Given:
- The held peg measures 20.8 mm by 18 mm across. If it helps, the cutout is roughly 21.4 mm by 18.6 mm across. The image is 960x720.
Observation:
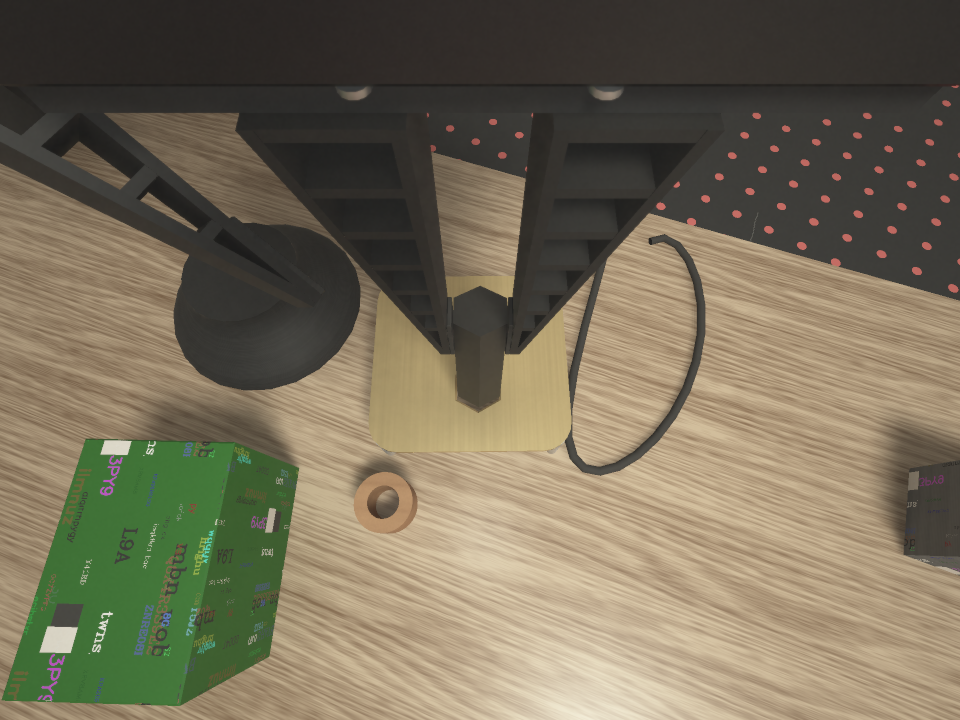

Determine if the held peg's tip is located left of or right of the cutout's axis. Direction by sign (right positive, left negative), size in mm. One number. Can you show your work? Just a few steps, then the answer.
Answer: Tip at [479, 385], cutout at [477, 387]
Gap along the axis ≈ 3.4 mm
Pushed straight in, it lands at [479, 387]
Its miss has a component of 1.0 px right
Scale that way ≈ 2.26 px/mm
Offset = 1.0 / 2.26 = 0.4 mm
Final answer: 0.4
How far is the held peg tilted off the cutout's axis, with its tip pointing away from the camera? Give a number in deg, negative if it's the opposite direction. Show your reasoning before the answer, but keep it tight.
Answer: If it were straight, the held peg would be seen about 18° from end-on
It's seen about 26° from end-on
Its upper end leans 26 - 18 = 8° away from the camera, so its tip points toward the camera
Final answer: -8
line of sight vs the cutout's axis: 17°
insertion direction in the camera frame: [0.00, 0.35, 0.93]
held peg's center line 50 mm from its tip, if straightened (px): [478, 340]
